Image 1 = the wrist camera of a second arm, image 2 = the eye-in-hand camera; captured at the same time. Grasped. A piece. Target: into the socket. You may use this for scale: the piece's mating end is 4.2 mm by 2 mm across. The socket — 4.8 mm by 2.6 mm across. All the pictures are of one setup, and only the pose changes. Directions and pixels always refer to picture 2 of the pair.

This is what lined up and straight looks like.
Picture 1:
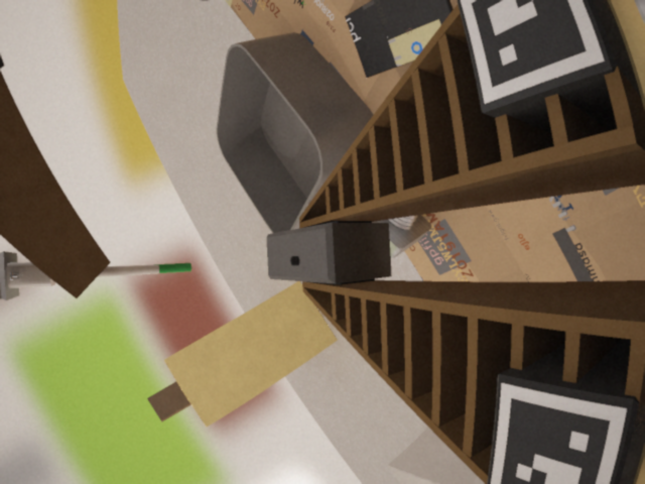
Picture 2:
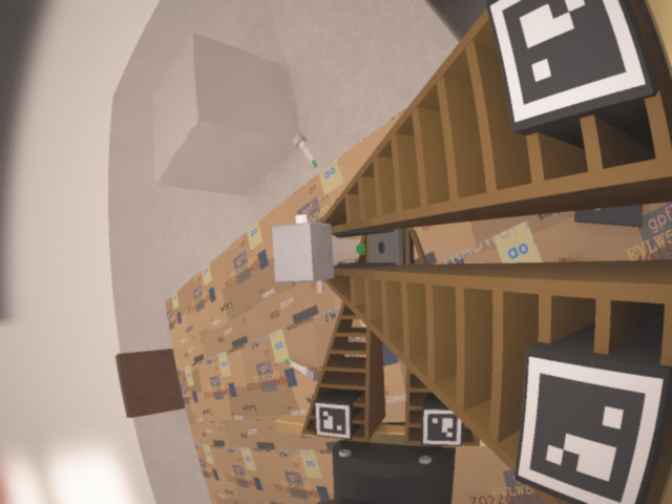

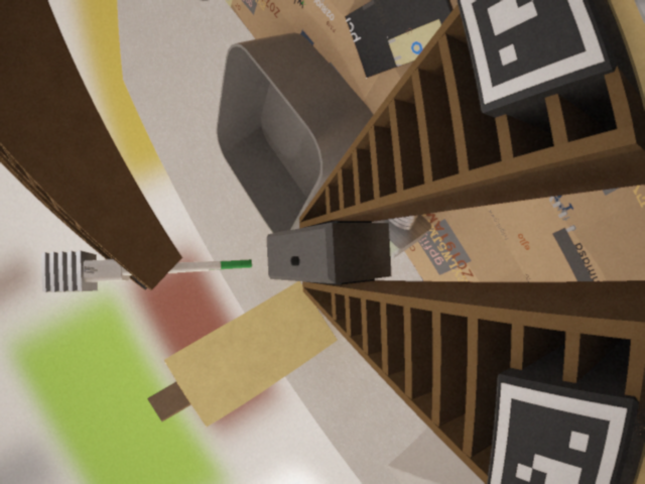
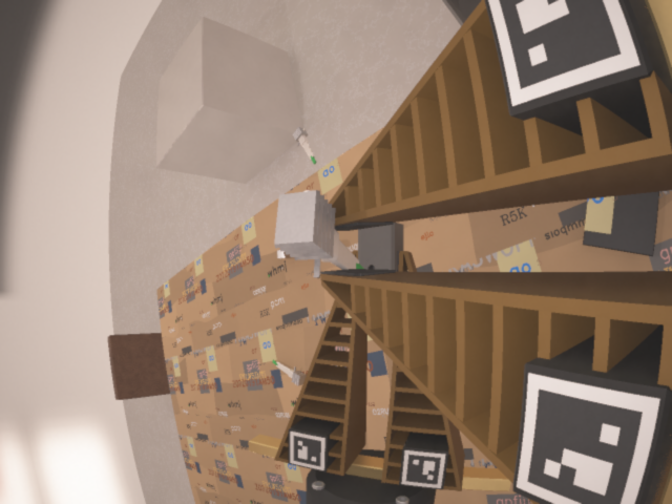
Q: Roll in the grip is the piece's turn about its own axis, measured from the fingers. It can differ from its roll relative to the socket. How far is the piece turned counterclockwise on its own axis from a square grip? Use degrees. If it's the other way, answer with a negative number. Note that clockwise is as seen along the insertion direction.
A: 0
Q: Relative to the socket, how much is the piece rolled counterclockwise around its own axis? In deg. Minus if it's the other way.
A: 4
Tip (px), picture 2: x=362, y=273
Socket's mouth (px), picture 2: x=371, y=271
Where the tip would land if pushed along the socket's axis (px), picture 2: x=371, y=271
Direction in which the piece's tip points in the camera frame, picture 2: [0.33, 0.28, 0.90]
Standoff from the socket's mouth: 12.4 mm

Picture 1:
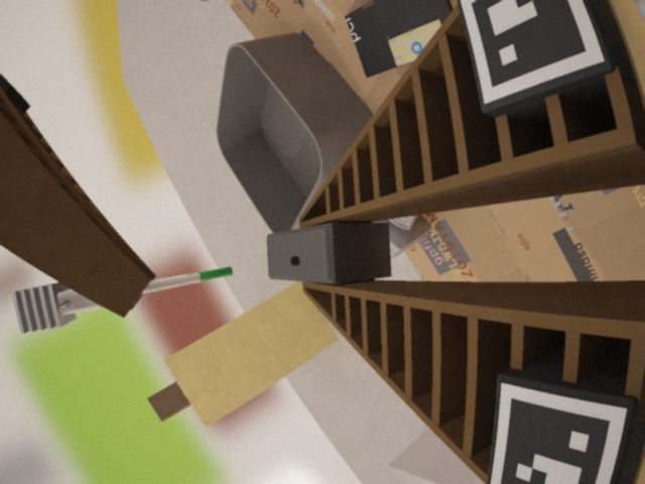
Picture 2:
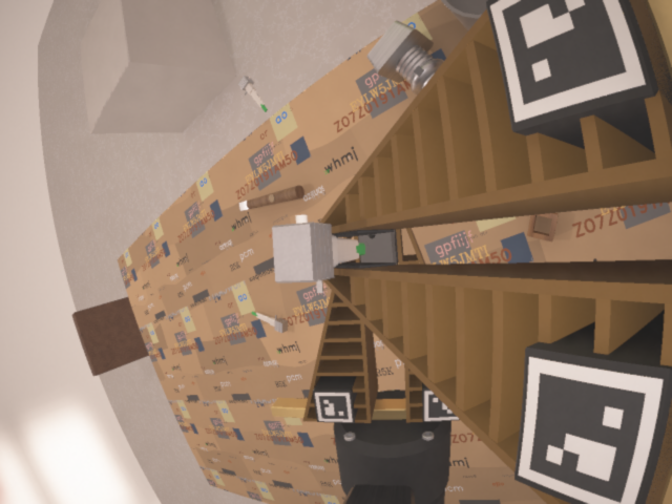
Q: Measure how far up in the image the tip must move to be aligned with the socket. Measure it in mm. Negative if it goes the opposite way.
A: 2.1
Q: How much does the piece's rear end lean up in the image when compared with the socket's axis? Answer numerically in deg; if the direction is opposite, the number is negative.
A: 12
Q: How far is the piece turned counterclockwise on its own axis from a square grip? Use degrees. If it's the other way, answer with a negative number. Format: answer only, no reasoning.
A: 0
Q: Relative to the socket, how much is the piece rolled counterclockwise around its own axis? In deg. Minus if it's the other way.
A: 0
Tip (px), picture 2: x=362, y=249
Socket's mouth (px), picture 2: x=371, y=232
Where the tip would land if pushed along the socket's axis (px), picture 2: x=368, y=237
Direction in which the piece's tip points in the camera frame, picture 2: [0.34, -0.02, 0.94]
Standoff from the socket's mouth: 18.4 mm

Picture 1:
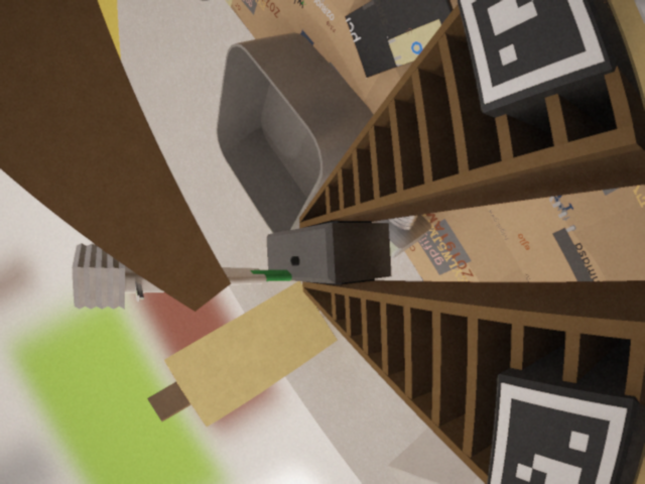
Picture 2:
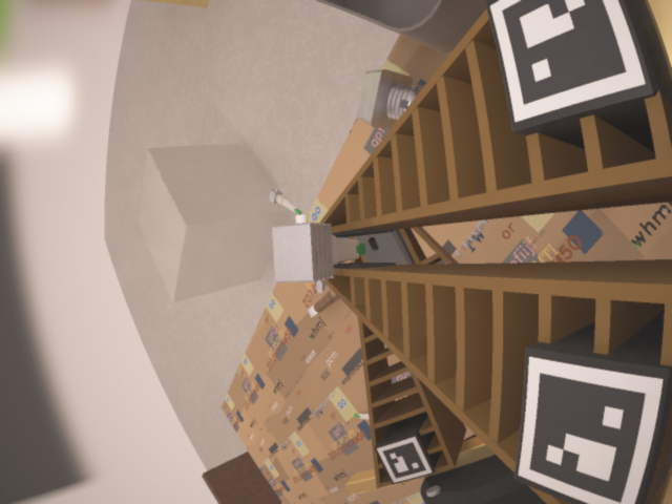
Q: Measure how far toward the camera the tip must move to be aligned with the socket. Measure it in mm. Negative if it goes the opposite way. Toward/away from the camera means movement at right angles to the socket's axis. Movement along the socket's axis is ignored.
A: 3.4
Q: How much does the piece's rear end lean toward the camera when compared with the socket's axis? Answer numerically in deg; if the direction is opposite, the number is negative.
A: 3
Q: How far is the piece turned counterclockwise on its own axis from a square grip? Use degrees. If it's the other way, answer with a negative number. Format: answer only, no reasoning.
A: 0
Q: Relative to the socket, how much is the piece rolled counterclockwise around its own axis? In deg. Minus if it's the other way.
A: -25
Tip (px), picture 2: x=362, y=249
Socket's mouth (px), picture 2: x=373, y=243
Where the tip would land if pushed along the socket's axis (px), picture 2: x=364, y=248
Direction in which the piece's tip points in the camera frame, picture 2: [0.34, -0.02, 0.94]
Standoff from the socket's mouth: 2.1 mm

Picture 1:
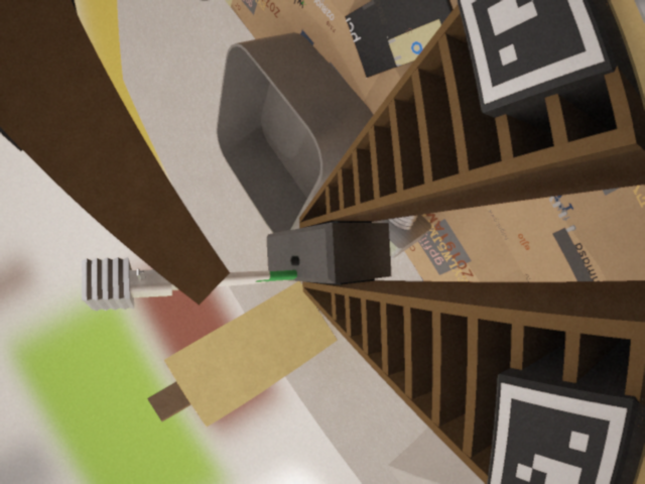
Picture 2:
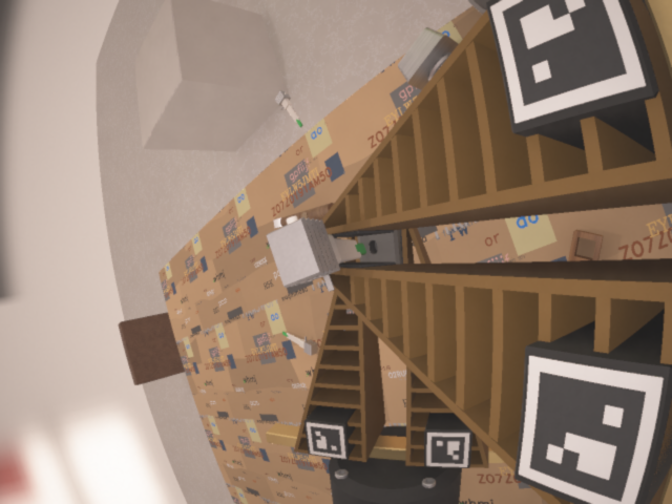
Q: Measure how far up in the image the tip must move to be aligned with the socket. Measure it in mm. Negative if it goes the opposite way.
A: 0.7
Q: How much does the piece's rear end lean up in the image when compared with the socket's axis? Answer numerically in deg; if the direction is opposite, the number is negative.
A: 9
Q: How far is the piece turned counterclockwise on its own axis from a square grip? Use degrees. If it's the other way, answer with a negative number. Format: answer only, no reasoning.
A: 18
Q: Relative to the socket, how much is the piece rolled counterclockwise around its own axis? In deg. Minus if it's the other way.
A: 18
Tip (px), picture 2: x=362, y=248
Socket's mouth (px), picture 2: x=373, y=247
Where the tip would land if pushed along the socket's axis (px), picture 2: x=362, y=248
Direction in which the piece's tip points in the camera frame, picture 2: [0.34, -0.02, 0.94]
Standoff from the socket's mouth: 0.4 mm
